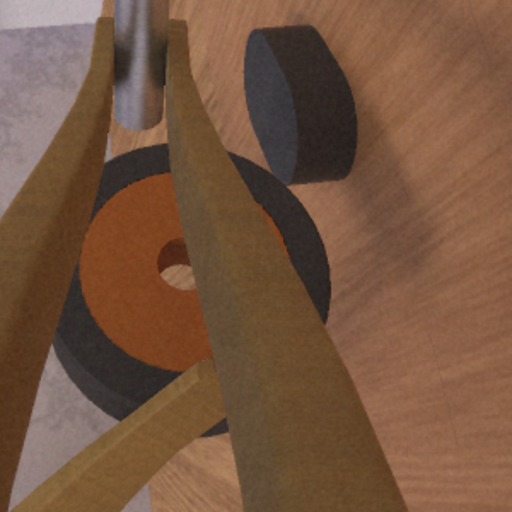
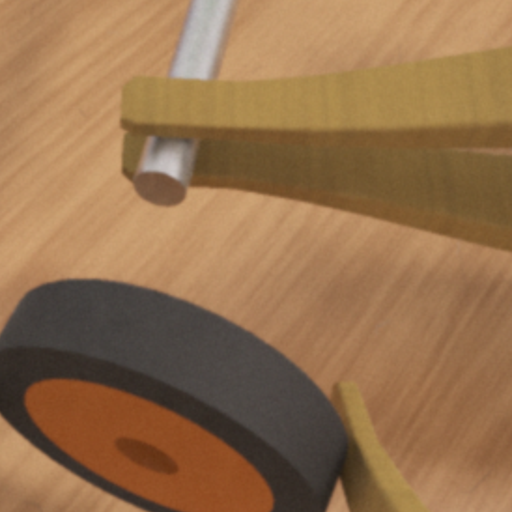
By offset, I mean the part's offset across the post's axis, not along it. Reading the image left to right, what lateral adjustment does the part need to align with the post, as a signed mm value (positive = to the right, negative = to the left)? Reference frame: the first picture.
-9.5 mm
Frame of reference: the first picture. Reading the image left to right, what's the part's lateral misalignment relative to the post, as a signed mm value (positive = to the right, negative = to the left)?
+9.5 mm
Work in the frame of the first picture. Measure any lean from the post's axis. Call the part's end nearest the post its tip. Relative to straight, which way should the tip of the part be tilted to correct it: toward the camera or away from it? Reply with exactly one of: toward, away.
away
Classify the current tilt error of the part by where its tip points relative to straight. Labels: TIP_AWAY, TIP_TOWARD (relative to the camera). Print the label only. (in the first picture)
TIP_TOWARD
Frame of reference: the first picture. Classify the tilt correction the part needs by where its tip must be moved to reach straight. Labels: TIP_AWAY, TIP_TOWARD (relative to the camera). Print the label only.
TIP_AWAY
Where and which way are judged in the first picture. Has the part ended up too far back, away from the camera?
No
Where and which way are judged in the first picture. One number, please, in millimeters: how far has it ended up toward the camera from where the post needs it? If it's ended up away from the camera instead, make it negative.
+9.0 mm
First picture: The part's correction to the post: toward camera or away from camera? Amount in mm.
Away from camera, 9.0 mm.
